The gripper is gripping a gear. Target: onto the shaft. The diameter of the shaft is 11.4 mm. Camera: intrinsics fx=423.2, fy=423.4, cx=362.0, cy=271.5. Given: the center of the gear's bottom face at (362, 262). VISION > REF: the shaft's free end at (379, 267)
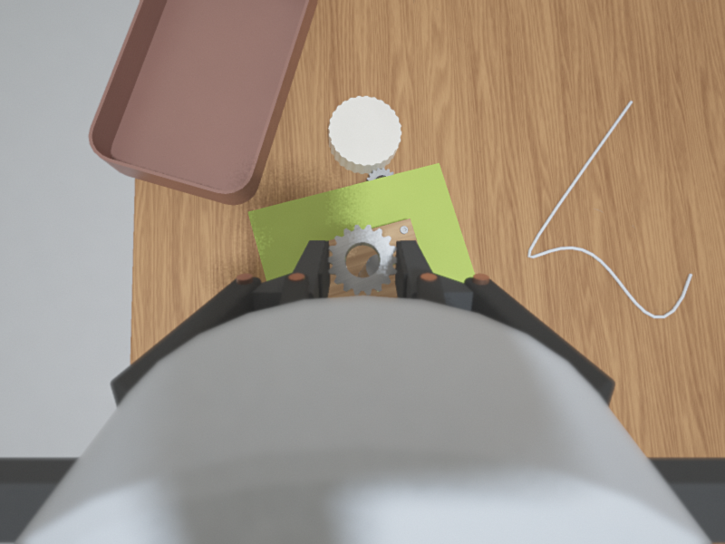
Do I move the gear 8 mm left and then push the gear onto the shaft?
No. That move goes the wrong way. Tilt the gear's rear end 5.5° right and 4.2° up in the image, pivoting on its bottom. Move the gear 8 mm right. Then guide it straight on.
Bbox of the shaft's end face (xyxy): [366, 254, 392, 280]
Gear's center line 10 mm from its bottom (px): (362, 260)
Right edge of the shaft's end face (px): (392, 267)
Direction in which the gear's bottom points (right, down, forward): [0.00, 0.05, 1.00]
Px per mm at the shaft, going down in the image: 2.3
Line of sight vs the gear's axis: 4.4°
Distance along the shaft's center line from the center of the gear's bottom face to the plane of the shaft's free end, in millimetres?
Unclear from nearly end-on: roughly 7 to 27 mm. A look from the side would settle it.
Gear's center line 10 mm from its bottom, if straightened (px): (365, 258)
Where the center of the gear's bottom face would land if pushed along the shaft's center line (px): (359, 266)
